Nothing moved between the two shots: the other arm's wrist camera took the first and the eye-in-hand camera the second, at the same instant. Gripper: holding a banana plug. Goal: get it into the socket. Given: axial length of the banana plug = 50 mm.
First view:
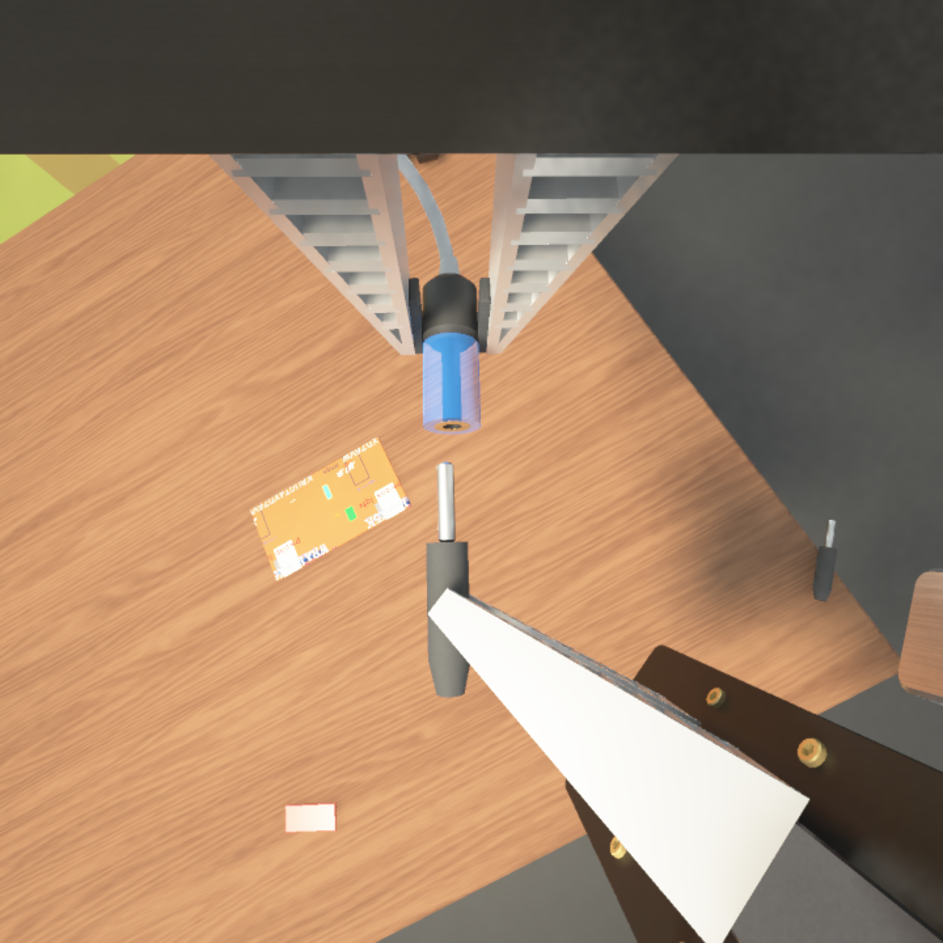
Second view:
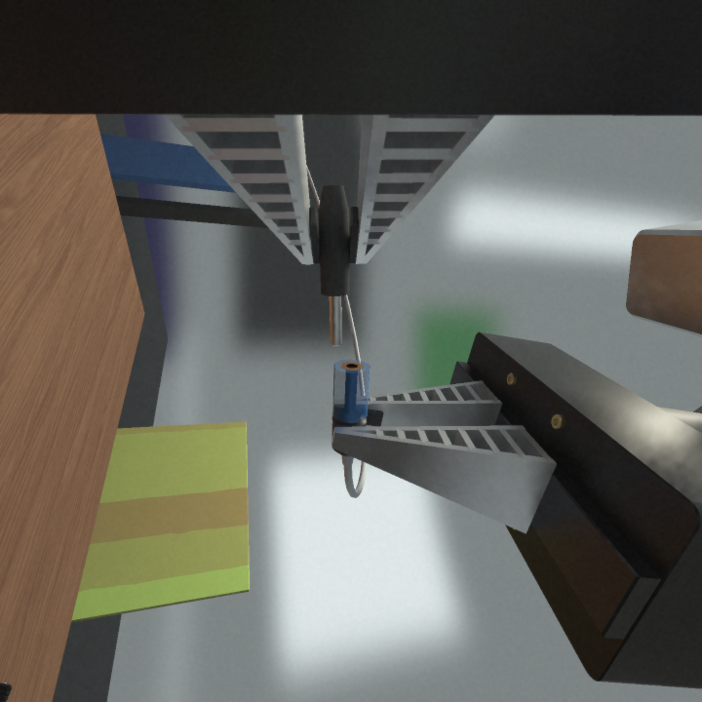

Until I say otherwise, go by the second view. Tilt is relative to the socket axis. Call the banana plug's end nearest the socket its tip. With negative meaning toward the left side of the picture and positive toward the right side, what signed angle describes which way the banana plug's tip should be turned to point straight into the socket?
-3°

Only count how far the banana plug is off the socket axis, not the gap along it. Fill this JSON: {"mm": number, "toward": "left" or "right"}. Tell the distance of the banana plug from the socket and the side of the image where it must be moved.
{"mm": 5.8, "toward": "right"}

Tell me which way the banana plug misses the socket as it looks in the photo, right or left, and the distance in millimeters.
Left, 5.8 millimeters

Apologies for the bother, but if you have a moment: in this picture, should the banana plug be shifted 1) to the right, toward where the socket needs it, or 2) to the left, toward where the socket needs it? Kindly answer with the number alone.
1

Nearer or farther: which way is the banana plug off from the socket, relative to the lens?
Farther

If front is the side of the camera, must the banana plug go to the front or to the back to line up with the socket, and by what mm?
To the front, 1.6 mm.
